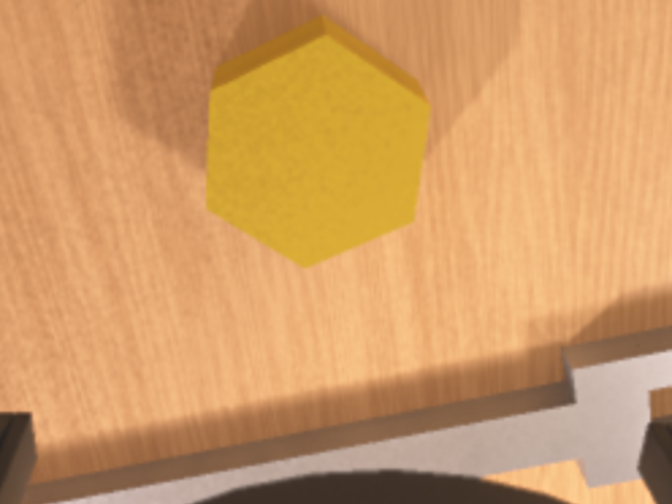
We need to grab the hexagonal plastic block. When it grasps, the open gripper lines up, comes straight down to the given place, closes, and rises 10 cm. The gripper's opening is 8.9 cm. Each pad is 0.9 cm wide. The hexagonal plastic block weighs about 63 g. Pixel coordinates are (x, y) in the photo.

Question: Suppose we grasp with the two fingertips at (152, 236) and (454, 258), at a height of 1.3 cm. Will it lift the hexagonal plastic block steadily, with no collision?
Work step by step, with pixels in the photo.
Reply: Way in: clear.
The fingers overlap it by 1.2 cm from their tips.
They meet a corner or a slope.
That's too steep for friction to hold.
Answer: No.
